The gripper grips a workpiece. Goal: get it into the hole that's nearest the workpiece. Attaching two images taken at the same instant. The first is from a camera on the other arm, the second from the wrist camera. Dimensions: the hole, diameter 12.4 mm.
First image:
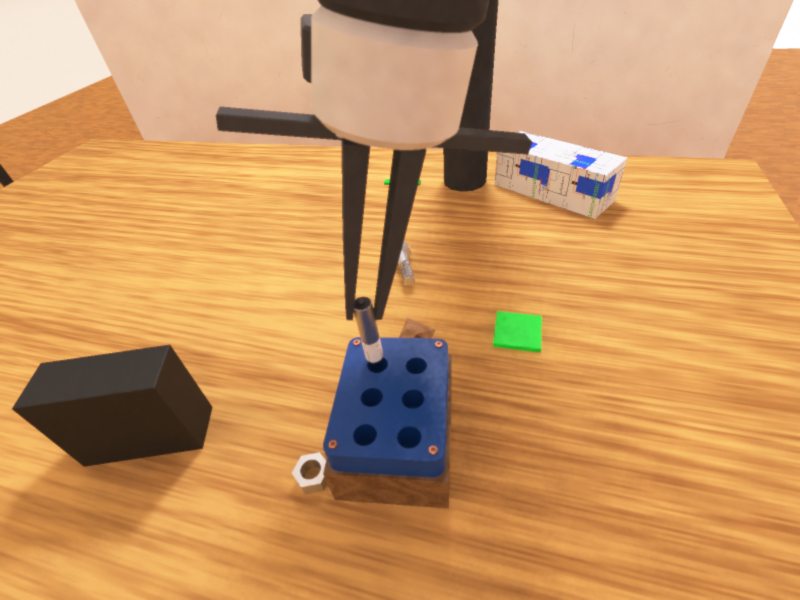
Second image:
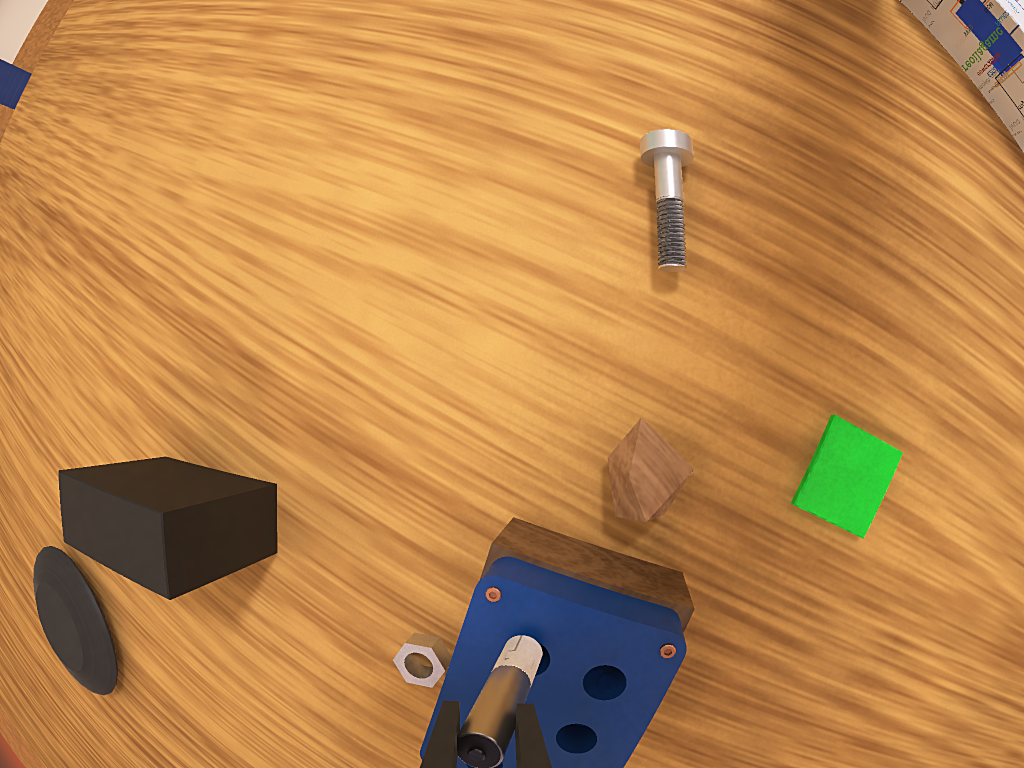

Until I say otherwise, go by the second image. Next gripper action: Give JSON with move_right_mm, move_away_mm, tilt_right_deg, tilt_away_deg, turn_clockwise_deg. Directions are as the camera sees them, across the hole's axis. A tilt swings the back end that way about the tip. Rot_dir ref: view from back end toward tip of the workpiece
{"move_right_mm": 2.0, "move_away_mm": 3.9, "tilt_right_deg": 1, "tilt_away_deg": -2, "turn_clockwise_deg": 0}
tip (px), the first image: (374, 355)
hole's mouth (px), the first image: (377, 364)
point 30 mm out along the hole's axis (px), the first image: (370, 329)
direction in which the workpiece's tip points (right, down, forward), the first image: [0.11, 0.70, 0.71]
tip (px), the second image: (523, 650)
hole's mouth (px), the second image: (528, 658)
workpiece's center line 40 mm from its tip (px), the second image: (483, 740)
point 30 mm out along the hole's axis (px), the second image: (505, 718)
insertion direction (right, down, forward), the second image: [0.21, 0.02, 0.98]
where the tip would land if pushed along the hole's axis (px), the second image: (525, 645)
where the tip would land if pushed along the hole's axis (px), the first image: (375, 359)
